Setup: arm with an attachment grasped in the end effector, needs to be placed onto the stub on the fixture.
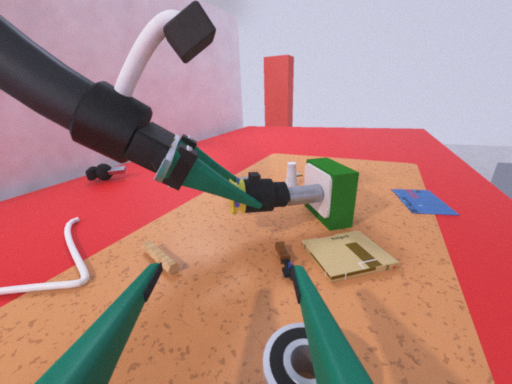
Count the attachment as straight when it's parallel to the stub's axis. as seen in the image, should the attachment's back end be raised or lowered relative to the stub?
it should be lowered.
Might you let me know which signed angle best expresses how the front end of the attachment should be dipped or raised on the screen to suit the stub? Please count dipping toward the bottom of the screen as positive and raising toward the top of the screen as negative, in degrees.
-3.8°
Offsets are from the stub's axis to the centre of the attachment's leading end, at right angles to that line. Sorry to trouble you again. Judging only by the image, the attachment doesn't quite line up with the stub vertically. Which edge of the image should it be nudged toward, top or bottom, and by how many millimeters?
Bottom, 3 mm
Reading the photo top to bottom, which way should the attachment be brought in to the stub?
Toward the bottom
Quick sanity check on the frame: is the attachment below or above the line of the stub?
Above
